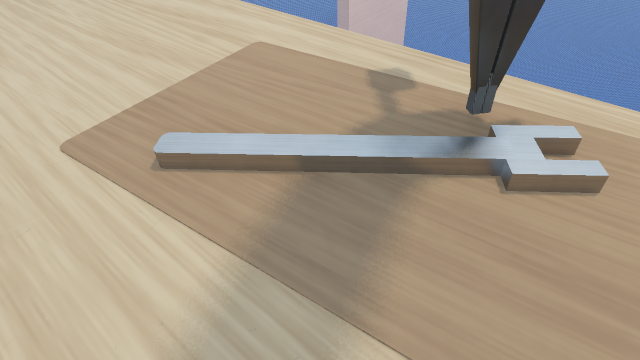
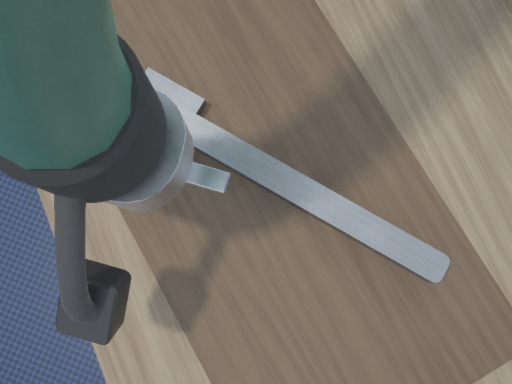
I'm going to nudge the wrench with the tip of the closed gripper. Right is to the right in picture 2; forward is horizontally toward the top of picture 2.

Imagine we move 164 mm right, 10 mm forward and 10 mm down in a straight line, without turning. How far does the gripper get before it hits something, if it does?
About 64 mm
